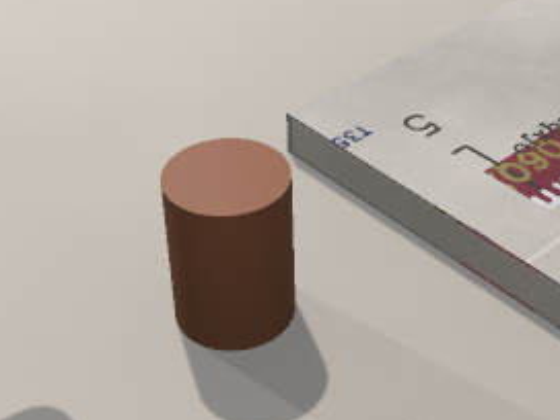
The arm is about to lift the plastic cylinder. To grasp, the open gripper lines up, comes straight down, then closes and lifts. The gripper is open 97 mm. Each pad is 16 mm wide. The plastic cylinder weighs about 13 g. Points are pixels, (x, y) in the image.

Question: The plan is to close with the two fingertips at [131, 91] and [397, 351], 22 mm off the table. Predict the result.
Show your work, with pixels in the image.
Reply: Way in: clear.
The fingers overlap it by 11 mm from their tips.
Width at the pads: 23 mm
Once gripped, the pads press on it head-on.
Weight: about 13 g
Center of mass: [231, 244], 6 mm horizontally from the middle of where it's gripped
The pads can hold that.
Answer: It's held firmly, and lifts cleanly.
